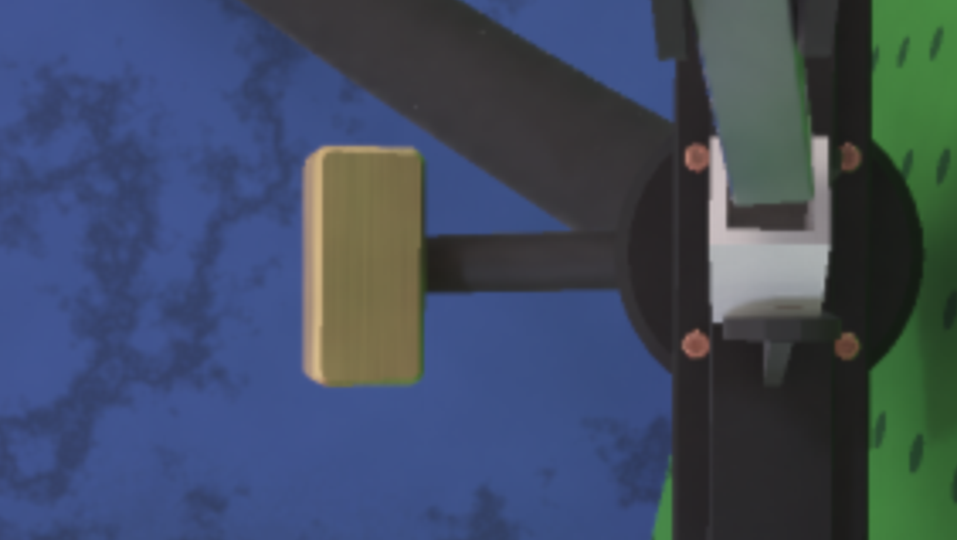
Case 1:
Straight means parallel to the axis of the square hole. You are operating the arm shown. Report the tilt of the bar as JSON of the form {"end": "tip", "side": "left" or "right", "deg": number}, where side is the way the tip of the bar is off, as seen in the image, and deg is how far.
{"end": "tip", "side": "right", "deg": 5}
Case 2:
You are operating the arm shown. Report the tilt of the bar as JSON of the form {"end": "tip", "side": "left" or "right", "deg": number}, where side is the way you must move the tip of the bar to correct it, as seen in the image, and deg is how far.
{"end": "tip", "side": "left", "deg": 5}
